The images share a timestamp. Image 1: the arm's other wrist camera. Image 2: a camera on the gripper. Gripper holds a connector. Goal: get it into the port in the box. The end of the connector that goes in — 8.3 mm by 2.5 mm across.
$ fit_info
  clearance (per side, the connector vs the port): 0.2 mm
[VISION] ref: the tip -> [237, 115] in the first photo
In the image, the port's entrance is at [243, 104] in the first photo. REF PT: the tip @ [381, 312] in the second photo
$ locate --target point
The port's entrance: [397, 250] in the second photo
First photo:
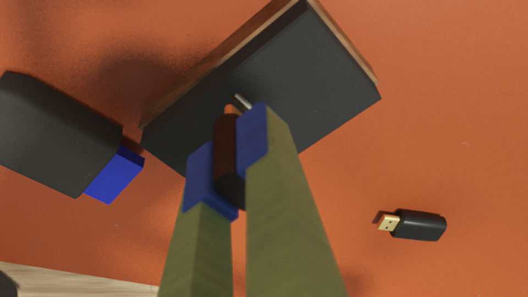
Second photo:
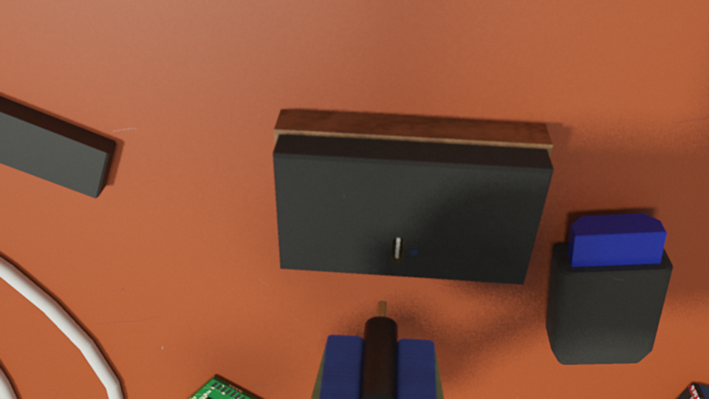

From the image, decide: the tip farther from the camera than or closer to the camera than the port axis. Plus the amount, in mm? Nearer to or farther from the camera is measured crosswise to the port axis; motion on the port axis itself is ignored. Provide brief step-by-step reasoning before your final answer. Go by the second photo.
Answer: The second photo: tip at [381, 312], port at [397, 250]
The first photo: tip at [237, 115], port at [243, 104]
Let g be the gap along the axis, d the offset away from the second photo's camera, and s the offset to the right in the second photo
s ≈ -3.4 mm
In the second photo it looks 14.8 mm out along the axis: 0.66 g + 0.75 d + 0.01 s = 14.8
In the first photo it looks 2.7 mm out along the axis: 0.56 g - 0.62 d + 0.55 s = 2.7
Solving: g = 15.2 mm, d = 6.4 mm
Answer: 6.4 mm farther

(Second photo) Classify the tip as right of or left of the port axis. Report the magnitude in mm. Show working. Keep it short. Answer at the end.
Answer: Tip at [381, 312], port at [397, 250]
Gap along the axis ≈ 15.3 mm
Pushed straight in, it lands at [383, 268]
Its miss has a component of 13.3 px left
Scale that way ≈ 3.91 px/mm
Offset = 13.3 / 3.91 = 3.4 mm
Answer: 3.4 mm left

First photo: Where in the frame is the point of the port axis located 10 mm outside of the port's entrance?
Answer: [244, 124]

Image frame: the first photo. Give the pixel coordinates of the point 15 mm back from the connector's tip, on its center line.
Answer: [239, 153]

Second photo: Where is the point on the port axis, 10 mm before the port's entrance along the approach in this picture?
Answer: [397, 277]

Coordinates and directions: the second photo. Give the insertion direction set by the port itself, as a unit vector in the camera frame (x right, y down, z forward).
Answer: [0.07, -0.59, 0.80]

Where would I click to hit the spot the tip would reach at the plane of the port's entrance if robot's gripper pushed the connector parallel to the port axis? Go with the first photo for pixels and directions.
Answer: [236, 83]

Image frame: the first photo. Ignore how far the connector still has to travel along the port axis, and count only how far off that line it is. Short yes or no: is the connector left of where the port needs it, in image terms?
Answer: Yes

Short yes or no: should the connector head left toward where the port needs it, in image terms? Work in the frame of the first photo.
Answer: No

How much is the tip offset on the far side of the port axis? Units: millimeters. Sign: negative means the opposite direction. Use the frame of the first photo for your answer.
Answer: -7.0

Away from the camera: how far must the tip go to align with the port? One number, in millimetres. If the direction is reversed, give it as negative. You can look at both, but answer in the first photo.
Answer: +7.0
